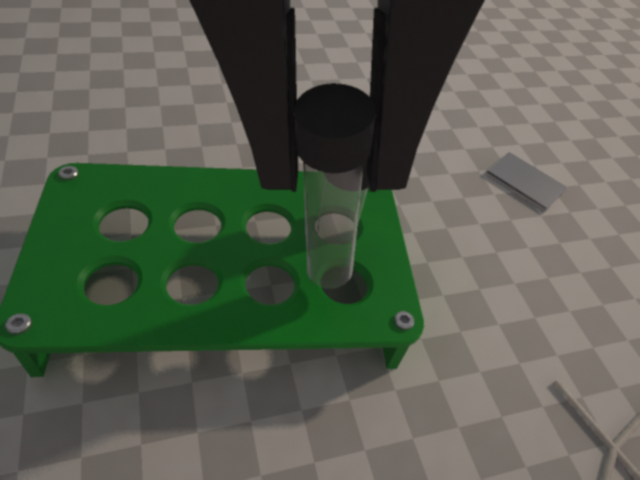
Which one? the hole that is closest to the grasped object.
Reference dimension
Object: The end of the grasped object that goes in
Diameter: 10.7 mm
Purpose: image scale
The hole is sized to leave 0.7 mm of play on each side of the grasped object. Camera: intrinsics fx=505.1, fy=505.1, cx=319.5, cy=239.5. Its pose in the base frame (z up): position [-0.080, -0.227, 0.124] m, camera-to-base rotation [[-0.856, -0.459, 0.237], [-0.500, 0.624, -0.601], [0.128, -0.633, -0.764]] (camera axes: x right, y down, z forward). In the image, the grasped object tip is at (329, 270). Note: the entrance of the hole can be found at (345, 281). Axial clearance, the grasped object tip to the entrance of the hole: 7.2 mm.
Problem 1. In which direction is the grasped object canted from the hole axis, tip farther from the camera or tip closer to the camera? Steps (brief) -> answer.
Tip at (329, 270)
30 mm back along its center line: (332, 187)
If it were straight, that would be at (352, 178)
The difference has a component of 11.9 px closer to the camera
At about 3.63 px/mm, that's 11.9 / 3.63 = 3.3 mm
Its rear end leans asin(3.3 / 30) = 6° that way, so its tip points farther from the camera
Answer: Farther
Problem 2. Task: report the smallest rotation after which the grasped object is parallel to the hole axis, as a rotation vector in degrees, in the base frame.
[8, -4, 0]
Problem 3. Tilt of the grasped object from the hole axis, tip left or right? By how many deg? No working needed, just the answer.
6° right
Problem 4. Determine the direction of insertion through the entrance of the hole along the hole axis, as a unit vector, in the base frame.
[0.00, 0.00, -1.00]
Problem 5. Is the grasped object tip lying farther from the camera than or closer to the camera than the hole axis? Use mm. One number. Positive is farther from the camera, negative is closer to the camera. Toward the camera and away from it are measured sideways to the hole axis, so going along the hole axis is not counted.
-3.6
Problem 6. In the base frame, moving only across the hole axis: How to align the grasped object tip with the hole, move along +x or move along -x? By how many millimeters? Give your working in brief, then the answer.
Move right ≈ 4.2 mm, along [-0.96, -0.29, 0.00]
Move farther from the camera ≈ 3.6 mm, along [0.29, -0.96, 0.00]
x: 4.2 × -0.96 + 3.6 × 0.29 = -3.0 mm
Answer: 3.0 mm -x
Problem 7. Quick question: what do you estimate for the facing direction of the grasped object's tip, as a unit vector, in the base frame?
[-0.07, -0.14, -0.99]
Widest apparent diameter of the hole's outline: 49 px
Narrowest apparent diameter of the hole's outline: 39 px
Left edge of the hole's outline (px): (321, 274)
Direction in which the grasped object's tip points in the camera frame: [0.00, 0.57, 0.82]
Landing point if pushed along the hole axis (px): (325, 287)
